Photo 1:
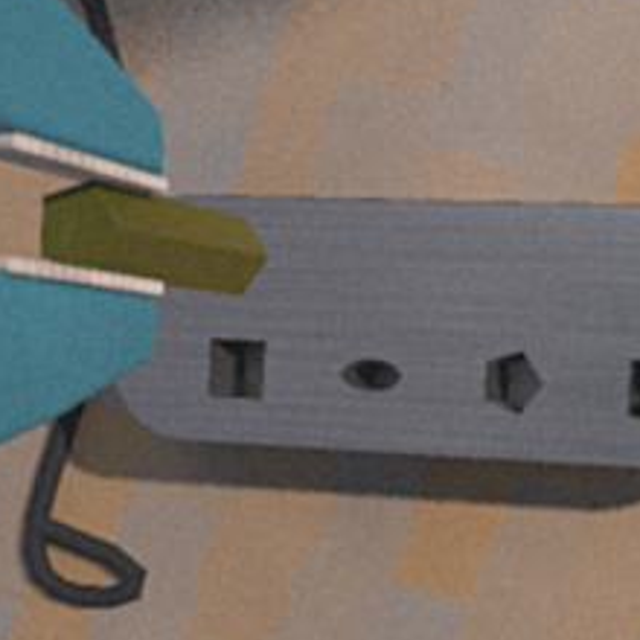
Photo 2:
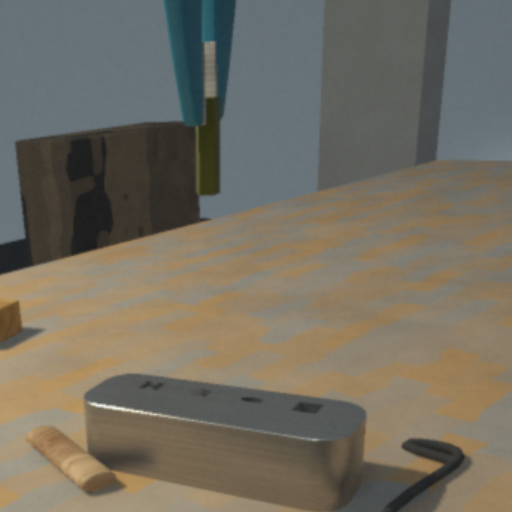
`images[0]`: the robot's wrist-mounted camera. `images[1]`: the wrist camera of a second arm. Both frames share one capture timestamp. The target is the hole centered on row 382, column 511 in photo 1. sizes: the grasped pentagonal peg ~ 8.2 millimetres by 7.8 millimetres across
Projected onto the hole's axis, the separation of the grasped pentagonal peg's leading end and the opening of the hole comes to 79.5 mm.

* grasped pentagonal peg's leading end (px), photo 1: [232, 256]
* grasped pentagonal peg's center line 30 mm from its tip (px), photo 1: [84, 228]
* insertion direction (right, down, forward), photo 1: [0.24, -0.03, 0.97]
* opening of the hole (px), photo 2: [200, 392]
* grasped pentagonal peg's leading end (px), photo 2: [207, 194]
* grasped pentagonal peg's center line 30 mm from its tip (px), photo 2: [207, 101]
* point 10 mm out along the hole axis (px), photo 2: [199, 369]
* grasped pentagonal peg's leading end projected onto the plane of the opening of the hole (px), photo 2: [211, 405]
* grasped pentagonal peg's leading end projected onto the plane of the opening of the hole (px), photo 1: [451, 305]
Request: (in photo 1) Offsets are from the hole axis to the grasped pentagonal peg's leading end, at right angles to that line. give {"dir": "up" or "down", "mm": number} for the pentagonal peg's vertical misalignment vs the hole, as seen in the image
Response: {"dir": "up", "mm": 10.0}
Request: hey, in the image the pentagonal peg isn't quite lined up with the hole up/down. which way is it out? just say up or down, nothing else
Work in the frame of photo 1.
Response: up
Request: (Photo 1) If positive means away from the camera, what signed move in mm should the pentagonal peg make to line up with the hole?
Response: -11.1 mm
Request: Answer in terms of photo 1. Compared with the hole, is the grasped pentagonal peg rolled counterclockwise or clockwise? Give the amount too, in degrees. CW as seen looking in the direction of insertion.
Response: 0.0°
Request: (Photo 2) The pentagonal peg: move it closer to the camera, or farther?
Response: Farther
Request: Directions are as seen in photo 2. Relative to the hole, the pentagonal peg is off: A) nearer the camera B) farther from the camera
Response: A
